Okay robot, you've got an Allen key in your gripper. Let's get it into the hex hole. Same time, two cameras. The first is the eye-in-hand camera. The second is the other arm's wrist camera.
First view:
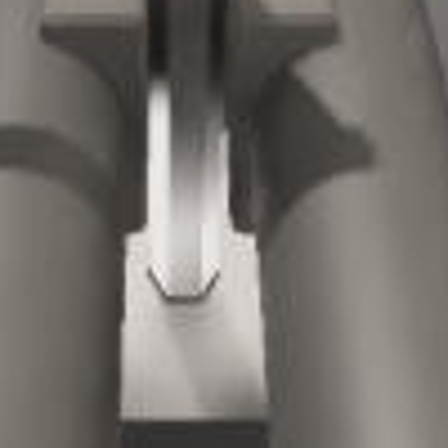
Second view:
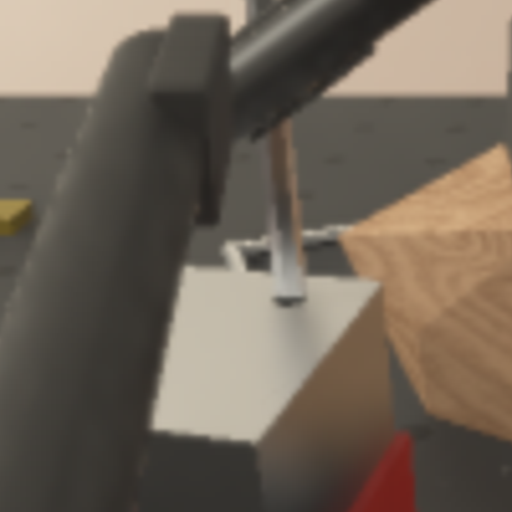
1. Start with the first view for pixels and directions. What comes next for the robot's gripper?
It's lined up and straight, so push it straight in.
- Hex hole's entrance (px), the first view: [183, 273]
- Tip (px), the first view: [183, 272]
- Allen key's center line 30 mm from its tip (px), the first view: [186, 81]
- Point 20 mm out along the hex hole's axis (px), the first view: [185, 155]
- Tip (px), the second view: [291, 293]
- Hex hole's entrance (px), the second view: [289, 299]
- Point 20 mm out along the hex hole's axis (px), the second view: [277, 179]
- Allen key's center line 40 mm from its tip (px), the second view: [266, 44]
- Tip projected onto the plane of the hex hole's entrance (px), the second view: [291, 299]
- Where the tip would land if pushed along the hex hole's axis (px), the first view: [183, 277]
